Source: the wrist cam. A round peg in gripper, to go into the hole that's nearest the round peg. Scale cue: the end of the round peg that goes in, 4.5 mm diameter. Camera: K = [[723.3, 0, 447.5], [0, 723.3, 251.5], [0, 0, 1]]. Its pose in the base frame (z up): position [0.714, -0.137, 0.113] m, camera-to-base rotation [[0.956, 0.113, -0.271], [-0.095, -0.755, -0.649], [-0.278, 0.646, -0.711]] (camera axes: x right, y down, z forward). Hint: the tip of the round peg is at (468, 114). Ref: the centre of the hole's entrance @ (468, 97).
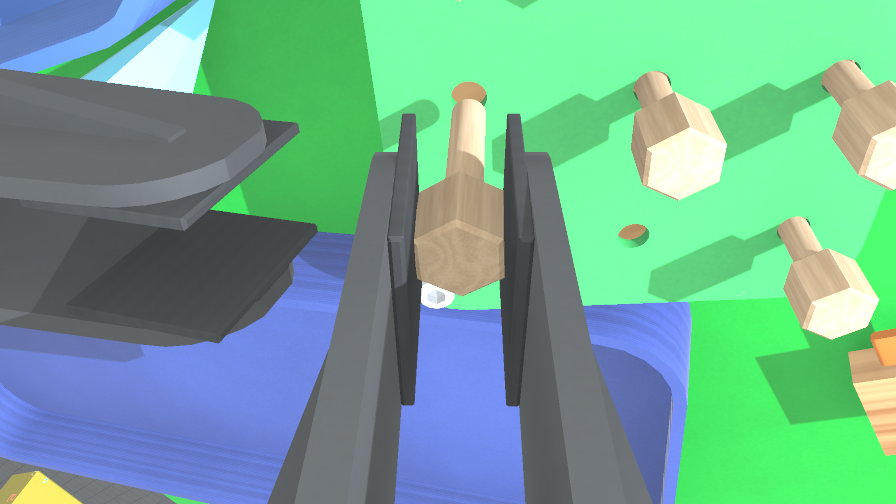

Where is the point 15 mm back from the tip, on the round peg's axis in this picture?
(464, 180)
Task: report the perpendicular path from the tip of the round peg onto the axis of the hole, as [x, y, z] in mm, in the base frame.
[-0.1, -1.4, 0.0]
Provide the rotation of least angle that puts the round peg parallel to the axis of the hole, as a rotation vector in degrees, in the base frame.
[0, 2, 0]
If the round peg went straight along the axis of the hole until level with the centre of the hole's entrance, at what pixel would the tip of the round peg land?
(468, 89)
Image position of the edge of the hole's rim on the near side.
(468, 81)
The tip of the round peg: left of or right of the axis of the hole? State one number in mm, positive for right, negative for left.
0.0
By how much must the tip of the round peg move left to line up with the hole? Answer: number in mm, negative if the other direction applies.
0.0
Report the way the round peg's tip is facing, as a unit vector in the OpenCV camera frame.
[0.06, -0.66, 0.75]
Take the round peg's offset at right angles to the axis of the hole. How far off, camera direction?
1.4 mm too close to the camera.
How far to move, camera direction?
1.4 mm away from the camera.
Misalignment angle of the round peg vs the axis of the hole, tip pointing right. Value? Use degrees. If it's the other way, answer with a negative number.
2
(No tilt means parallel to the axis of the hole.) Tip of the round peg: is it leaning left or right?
Right.
